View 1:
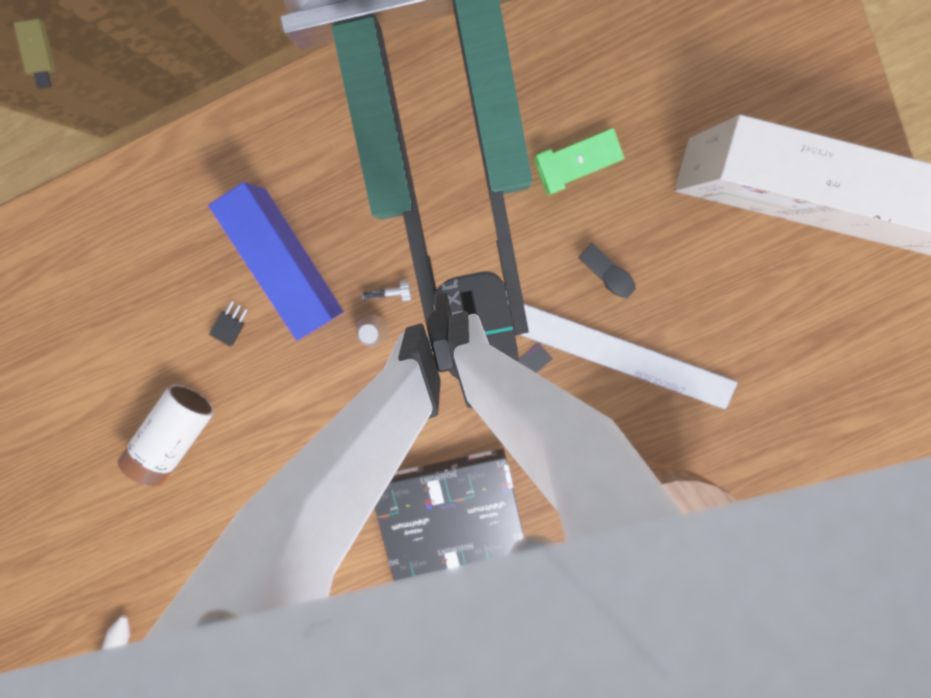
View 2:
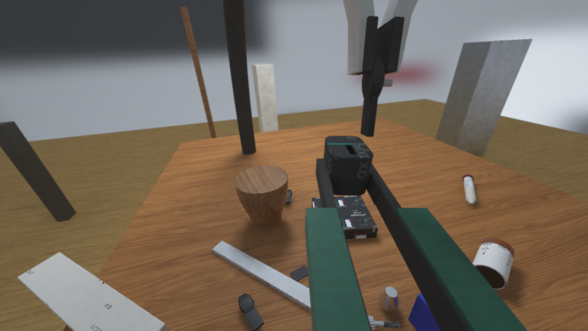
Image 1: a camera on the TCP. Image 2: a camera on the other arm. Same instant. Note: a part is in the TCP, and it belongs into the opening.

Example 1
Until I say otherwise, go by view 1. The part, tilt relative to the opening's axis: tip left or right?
Left
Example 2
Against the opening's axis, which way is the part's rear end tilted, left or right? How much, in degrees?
2° right
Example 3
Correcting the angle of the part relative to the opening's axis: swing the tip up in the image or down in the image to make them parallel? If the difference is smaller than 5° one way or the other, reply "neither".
Down
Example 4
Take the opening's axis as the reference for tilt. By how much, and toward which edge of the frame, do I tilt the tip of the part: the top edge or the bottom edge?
11° toward the bottom edge
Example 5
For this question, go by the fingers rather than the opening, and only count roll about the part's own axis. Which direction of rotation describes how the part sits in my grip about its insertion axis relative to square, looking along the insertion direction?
Clockwise
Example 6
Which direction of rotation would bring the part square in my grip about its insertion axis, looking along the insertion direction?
Counterclockwise
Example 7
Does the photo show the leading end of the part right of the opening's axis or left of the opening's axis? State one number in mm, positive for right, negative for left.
-7.4
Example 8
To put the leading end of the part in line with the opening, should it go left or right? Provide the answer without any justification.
Right
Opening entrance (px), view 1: x=469, y=310
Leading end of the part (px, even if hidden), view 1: x=446, y=311
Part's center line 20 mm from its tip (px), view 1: x=445, y=330
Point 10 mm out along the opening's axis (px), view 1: x=468, y=313
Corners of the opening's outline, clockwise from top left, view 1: x=460, y=292, x=470, y=290, x=478, y=328, x=467, y=330
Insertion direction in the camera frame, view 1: [0.04, -0.16, 0.99]
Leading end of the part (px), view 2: x=366, y=135
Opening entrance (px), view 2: x=351, y=149
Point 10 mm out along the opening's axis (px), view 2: x=353, y=134
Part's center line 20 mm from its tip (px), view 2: x=370, y=99
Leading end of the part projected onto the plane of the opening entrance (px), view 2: x=363, y=150
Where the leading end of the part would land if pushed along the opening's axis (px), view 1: x=448, y=309
